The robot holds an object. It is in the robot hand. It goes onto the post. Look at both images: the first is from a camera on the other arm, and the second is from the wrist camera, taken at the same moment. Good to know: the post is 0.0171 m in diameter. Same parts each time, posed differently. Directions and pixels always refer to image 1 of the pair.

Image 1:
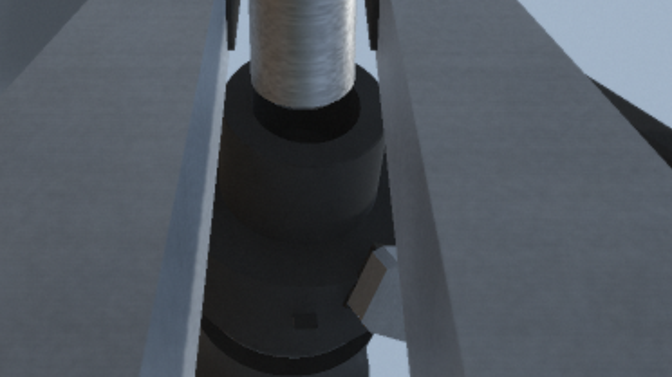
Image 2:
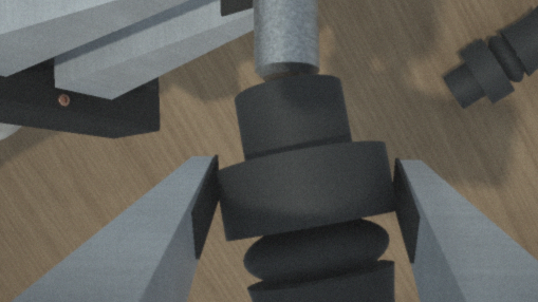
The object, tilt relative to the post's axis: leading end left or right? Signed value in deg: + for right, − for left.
4.1
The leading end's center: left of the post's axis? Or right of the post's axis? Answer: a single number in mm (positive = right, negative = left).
1
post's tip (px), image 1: (302, 86)
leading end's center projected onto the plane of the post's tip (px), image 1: (305, 85)

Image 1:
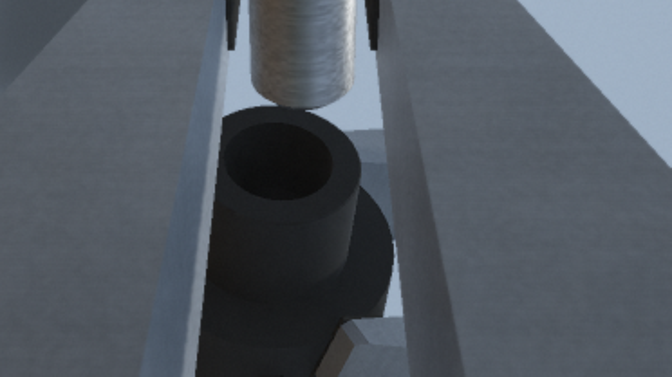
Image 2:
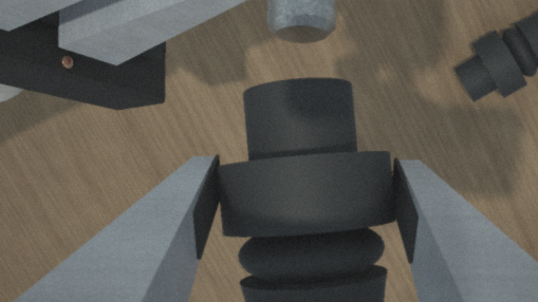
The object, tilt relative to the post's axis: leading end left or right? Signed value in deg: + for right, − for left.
5.6
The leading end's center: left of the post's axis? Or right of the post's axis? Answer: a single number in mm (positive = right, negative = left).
-4
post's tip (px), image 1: (302, 86)
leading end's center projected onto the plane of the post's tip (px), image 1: (277, 98)

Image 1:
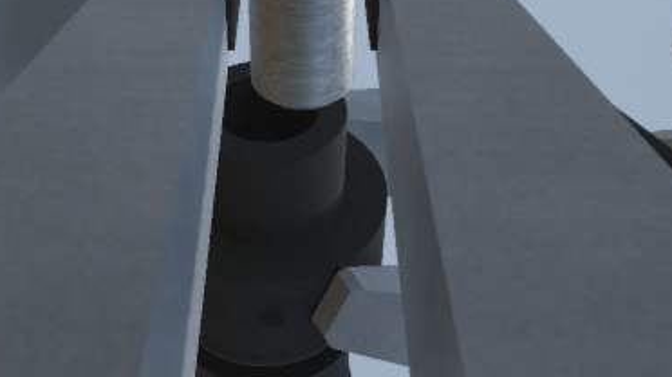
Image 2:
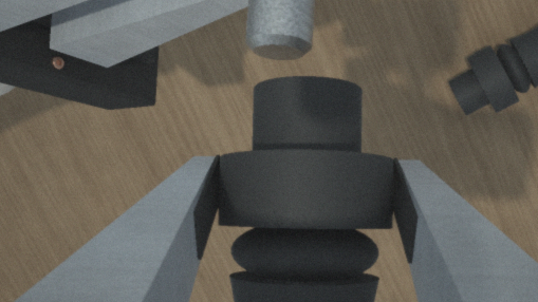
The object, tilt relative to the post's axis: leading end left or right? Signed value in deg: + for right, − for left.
1.3
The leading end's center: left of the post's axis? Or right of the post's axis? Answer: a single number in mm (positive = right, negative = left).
-6
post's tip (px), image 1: (302, 86)
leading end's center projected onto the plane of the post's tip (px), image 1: (266, 66)
